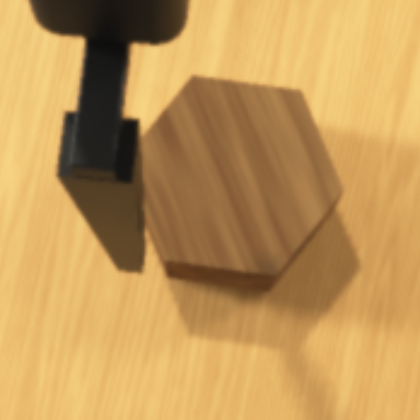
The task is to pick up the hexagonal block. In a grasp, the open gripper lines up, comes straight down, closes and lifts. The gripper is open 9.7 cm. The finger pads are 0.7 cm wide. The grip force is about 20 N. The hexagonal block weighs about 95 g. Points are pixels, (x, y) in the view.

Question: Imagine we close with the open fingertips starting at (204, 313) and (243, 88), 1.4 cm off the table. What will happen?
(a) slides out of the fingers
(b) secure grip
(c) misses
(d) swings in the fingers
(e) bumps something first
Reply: b
